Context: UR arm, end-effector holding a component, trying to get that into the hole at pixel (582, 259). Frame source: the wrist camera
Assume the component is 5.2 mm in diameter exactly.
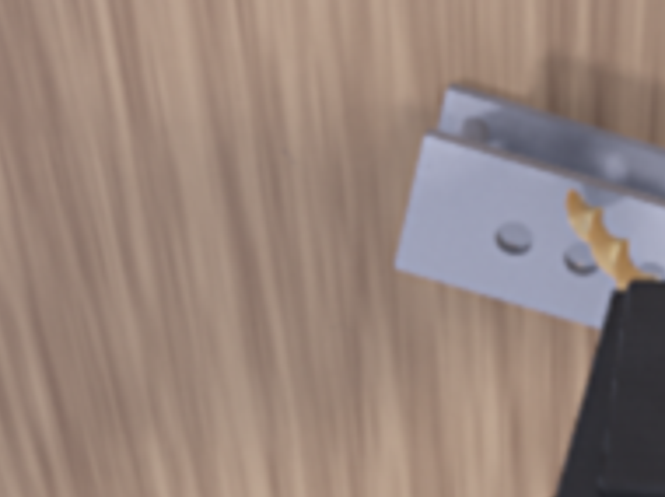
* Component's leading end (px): (577, 204)
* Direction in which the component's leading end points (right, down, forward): [-0.25, -0.42, 0.87]
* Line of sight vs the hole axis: 30°
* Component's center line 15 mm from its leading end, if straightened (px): (566, 254)
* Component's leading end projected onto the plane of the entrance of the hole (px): (578, 198)
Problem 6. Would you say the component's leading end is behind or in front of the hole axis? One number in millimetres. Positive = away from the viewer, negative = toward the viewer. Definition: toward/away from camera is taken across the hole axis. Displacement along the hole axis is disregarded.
-10
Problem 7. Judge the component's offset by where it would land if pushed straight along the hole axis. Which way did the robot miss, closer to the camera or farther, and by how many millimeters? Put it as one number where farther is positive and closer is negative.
-10 mm
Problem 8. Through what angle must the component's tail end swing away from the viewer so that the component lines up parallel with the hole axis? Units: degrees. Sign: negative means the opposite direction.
12
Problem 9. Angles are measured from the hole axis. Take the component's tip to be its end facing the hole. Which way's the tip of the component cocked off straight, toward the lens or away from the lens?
Away
